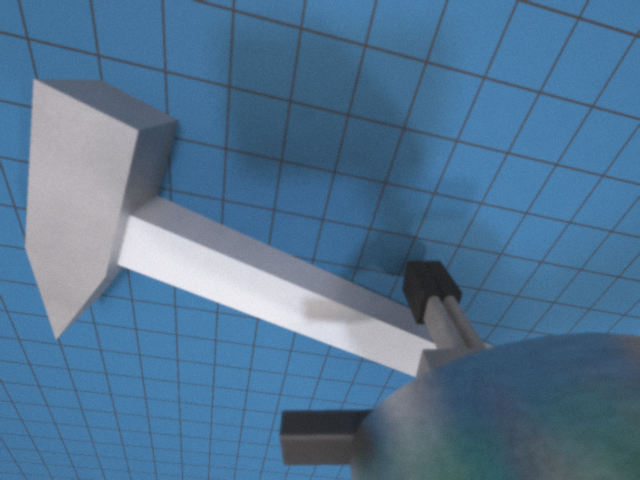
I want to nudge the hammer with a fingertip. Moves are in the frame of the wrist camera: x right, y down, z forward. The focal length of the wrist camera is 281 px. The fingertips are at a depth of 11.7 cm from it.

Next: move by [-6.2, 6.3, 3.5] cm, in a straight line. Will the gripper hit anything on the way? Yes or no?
Yes

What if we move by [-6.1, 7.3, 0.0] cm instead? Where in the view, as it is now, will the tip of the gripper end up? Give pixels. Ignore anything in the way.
[274, 451]

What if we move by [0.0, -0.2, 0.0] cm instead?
[420, 271]

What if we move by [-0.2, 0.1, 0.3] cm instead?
[413, 277]
